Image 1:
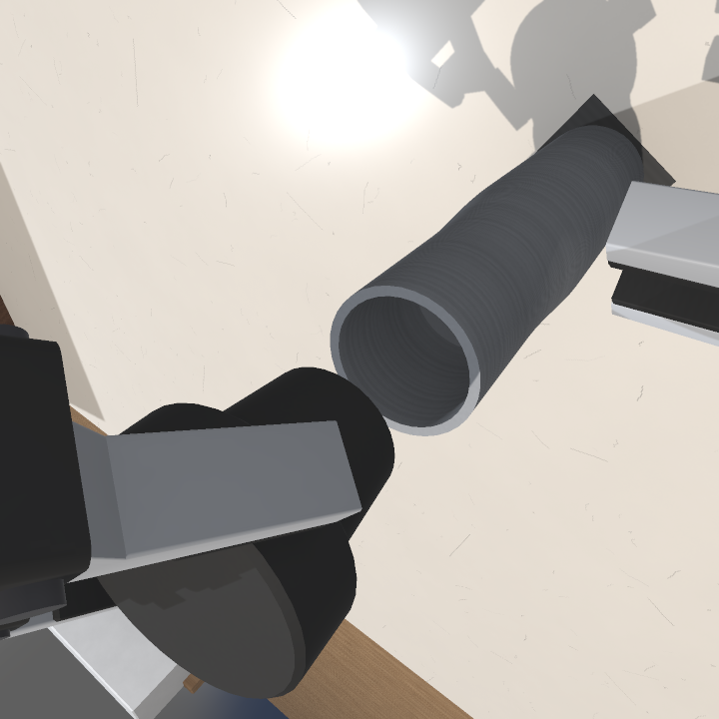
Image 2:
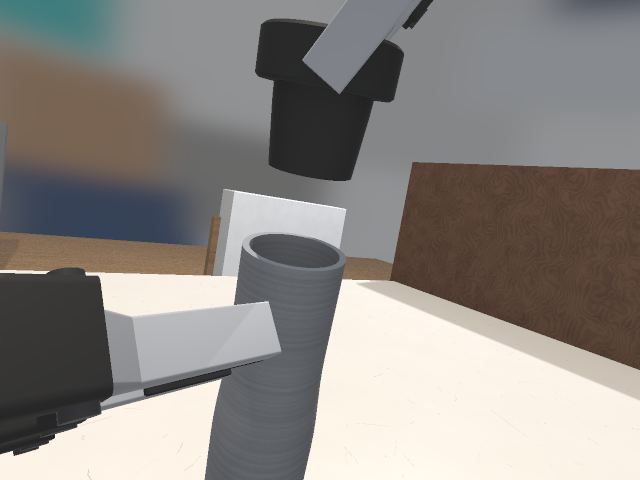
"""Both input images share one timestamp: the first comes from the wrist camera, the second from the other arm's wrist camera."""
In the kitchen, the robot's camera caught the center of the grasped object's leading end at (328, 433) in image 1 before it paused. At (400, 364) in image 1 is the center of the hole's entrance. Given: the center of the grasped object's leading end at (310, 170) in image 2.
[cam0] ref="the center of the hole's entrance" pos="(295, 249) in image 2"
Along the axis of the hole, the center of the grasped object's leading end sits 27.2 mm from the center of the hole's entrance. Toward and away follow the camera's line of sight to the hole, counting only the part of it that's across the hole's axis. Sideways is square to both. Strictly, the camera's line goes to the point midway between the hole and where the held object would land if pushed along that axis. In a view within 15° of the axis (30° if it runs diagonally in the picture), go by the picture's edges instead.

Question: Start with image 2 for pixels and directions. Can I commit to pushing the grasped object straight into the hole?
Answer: Yes. It's lined up and straight, so slide it straight in.
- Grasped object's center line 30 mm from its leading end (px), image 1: (217, 543)
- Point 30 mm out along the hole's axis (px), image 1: (321, 442)
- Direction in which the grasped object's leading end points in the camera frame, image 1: [0.50, -0.45, 0.74]
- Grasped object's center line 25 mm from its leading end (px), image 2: (324, 88)
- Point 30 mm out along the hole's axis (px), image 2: (310, 161)
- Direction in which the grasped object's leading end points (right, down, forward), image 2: [-0.18, 0.93, 0.31]
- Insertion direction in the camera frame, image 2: [-0.18, 0.94, 0.30]
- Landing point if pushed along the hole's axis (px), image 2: (295, 249)
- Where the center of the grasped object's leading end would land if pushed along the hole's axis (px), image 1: (399, 363)
